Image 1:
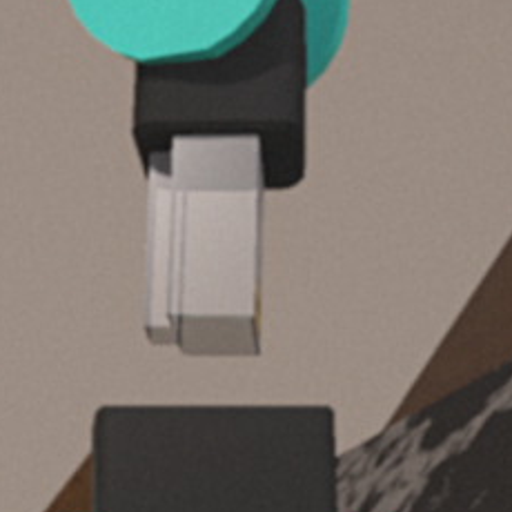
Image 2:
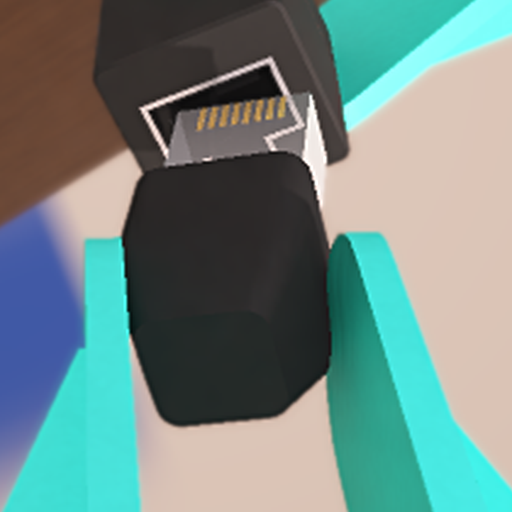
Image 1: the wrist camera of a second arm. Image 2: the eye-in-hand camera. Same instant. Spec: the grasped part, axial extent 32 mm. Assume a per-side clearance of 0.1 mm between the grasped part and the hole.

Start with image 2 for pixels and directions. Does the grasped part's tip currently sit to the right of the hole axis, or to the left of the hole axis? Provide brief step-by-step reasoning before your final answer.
Leading end at (252, 133), hole at (222, 117)
Gap along the axis ≈ 5.9 mm
Pushed straight in, it lands at (250, 99)
Its miss has a component of 28.6 px right
Scale that way ≈ 11.12 px/mm
Offset = 28.6 / 11.12 = 2.6 mm
Final answer: Right
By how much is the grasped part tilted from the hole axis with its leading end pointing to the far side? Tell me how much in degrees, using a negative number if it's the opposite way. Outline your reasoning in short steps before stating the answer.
If it were straight, the grasped part would be seen about 31° from end-on
It's seen about 30° from end-on
Its rear end leans 31 - 30 = 1° to the near side, so its leading end points to the far side
Final answer: +1
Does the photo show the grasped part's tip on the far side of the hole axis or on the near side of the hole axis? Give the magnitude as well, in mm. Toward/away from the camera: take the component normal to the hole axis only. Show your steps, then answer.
Image 2: leading end at (252, 133), hole at (222, 117)
Image 1: leading end at (215, 338), hole at (204, 416)
Let g be the gap along the axis, d the offset away from image 2's camera, and s the offset to the right in image 2
s ≈ 2.6 mm
In image 2 it looks 1.5 mm out along the axis: 0.5 g + 0.86 d - 0.02 s = 1.5
In image 1 it looks 6.2 mm out along the axis: 1.0 g - 0.02 d + 0.09 s = 6.2
Solving: g = 5.9 mm, d = -1.6 mm
Final answer: 1.6 mm to the near side
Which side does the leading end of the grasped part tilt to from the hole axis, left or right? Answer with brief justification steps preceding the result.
Leading end at (252, 133)
30 mm back along its center line: (215, 350)
If it were straight, that would be at (269, 356)
The difference has a component of 53.5 px left
At about 14.48 px/mm, that's 53.5 / 14.48 = 3.7 mm
Its rear end leans asin(3.7 / 30) = 7° that way, so its leading end points right
Final answer: Right
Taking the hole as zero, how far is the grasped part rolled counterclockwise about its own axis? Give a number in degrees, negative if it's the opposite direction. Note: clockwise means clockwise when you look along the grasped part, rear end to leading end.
-10
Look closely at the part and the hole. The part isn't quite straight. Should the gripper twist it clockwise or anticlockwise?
anticlockwise
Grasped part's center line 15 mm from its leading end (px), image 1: (220, 162)
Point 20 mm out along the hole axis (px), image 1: (200, 176)
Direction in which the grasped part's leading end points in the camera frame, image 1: [-0.05, 0.96, -0.27]
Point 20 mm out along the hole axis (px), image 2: (227, 244)
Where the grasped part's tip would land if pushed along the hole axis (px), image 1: (216, 412)
